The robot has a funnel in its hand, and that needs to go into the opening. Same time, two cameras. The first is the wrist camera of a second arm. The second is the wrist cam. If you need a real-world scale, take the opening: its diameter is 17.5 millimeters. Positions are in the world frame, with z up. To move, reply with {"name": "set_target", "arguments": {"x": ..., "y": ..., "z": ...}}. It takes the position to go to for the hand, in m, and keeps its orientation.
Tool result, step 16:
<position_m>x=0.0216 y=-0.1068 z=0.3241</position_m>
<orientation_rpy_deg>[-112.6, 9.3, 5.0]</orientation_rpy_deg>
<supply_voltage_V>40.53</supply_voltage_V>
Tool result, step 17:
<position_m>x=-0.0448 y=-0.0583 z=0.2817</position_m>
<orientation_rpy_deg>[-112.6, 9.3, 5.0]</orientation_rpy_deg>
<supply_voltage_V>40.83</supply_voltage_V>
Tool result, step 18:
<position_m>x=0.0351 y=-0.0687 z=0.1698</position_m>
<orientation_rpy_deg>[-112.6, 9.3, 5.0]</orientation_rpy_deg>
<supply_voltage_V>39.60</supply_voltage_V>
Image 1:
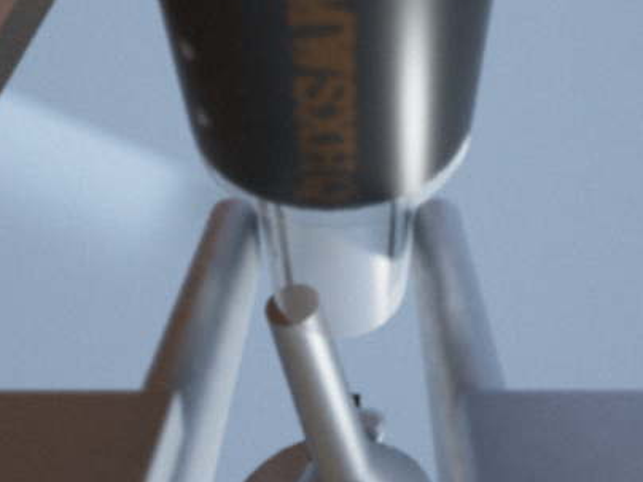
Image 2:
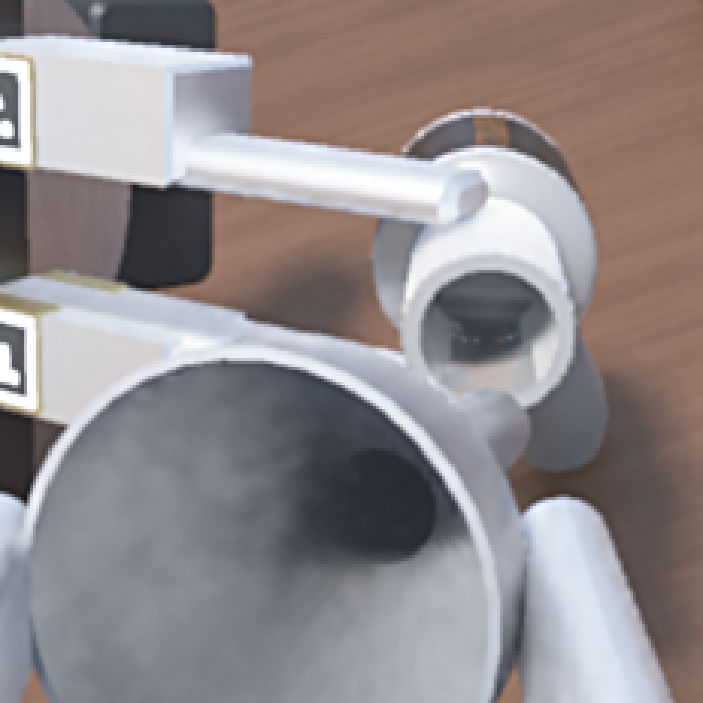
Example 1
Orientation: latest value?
[-112.6, 9.3, 5.0]
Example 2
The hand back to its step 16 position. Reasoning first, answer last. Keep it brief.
Now at x=0.0351 y=-0.0687 z=0.1698
Move by x=-0.0135 y=-0.0381 z=0.1543
x: 0.0351 - 0.0135 = 0.0216
y: -0.0687 - 0.0381 = -0.1068
z: 0.1698 + 0.1543 = 0.3241
So: {"name": "set_target", "arguments": {"x": 0.0216, "y": -0.1068, "z": 0.3241}}
